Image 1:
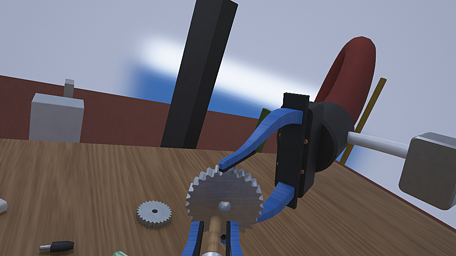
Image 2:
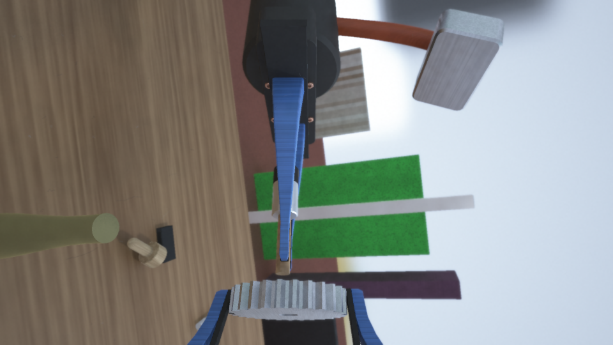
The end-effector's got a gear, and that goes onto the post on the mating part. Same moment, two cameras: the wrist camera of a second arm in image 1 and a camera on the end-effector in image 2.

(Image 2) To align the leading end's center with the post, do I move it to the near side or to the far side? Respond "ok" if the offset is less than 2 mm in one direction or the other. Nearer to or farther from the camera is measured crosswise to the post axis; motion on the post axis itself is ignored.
Far side
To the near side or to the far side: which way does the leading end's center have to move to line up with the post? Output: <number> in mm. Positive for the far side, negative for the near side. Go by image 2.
6.0
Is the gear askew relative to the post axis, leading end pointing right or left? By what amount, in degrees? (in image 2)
Right, 1°
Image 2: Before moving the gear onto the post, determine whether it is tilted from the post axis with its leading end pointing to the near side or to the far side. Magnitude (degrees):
0°
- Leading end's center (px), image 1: (224, 206)
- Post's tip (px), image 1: (215, 220)
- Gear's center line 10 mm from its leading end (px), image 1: (224, 197)
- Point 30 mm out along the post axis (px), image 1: (218, 193)
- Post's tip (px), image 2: (282, 273)
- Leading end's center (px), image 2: (289, 290)
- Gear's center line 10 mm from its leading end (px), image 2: (288, 313)
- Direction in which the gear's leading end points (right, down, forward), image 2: [0.01, -0.87, 0.49]
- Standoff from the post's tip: 9.3 mm
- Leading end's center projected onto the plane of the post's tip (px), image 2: (289, 271)
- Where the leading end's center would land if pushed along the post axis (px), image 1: (224, 215)
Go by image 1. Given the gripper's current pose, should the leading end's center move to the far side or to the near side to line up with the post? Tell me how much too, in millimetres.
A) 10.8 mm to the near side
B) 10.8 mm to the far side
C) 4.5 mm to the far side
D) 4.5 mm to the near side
C
